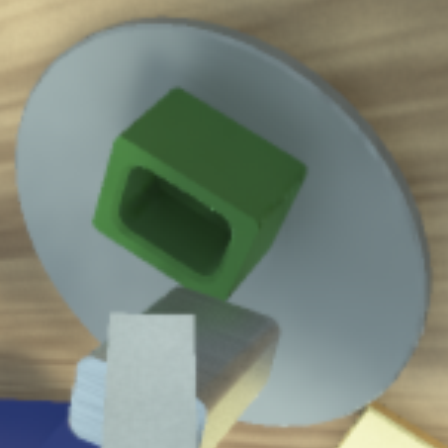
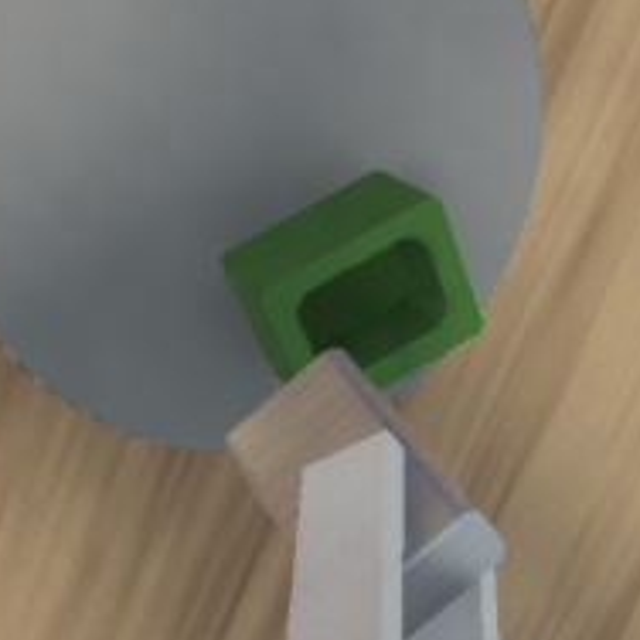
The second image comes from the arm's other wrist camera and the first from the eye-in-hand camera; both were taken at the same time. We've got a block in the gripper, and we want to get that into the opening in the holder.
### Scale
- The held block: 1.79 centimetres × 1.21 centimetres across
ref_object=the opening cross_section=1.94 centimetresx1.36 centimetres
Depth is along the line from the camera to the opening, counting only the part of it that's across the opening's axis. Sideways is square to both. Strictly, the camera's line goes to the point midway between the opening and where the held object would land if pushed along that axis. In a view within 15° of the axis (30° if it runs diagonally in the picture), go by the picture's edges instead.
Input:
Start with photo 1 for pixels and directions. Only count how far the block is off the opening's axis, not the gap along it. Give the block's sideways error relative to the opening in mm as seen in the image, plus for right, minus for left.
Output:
+16.9 mm
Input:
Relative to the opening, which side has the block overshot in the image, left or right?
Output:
Right
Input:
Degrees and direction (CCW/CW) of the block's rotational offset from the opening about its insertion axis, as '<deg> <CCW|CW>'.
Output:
15.2 CCW
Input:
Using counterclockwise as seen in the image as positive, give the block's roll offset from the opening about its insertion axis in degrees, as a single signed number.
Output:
15.2
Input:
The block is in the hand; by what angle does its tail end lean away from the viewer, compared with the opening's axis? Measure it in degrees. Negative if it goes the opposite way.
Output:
-18.9
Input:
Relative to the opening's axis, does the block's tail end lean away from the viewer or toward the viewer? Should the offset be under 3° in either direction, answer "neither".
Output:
toward
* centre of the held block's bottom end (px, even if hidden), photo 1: [219, 336]
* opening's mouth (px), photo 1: [170, 225]
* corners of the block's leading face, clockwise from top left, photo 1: [174, 285], [280, 322], [263, 387], [162, 350]
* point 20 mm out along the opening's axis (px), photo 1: [101, 296]
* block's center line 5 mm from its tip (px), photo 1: [206, 348]
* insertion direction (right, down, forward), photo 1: [0.53, -0.62, 0.58]
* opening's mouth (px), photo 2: [377, 312]
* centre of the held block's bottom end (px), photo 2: [298, 414]
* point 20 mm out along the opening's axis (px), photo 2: [447, 364]
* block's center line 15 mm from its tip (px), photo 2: [361, 497]
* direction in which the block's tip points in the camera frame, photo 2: [-0.51, -0.66, 0.55]
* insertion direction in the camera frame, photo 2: [-0.41, -0.45, 0.80]
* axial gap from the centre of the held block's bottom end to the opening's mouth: 13.7 mm
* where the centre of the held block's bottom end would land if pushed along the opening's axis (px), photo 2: [261, 374]
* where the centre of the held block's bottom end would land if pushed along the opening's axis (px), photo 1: [260, 285]
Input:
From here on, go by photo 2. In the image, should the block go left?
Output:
No
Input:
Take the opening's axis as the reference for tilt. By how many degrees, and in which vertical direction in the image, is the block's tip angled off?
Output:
17.8° up
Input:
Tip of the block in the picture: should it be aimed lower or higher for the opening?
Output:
lower
